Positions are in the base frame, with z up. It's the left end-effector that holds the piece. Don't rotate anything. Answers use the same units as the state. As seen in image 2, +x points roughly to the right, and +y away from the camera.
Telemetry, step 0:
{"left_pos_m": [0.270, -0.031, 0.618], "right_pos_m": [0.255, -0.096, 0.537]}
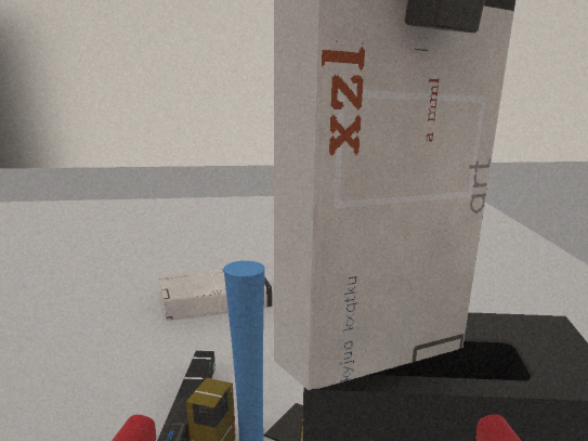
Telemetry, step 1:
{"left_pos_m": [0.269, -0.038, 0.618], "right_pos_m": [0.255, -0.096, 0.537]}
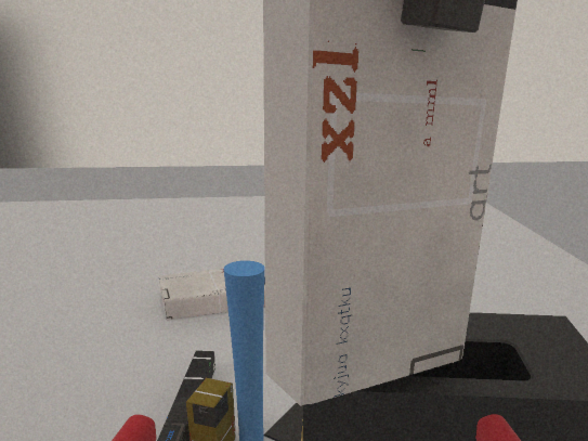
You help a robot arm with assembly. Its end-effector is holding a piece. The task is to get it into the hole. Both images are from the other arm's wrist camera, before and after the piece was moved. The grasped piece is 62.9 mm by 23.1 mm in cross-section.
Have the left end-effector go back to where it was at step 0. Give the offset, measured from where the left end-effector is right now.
[0.001, 0.007, 0.000]

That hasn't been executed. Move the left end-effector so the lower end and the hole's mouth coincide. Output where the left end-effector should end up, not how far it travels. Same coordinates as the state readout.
[0.290, -0.026, 0.615]
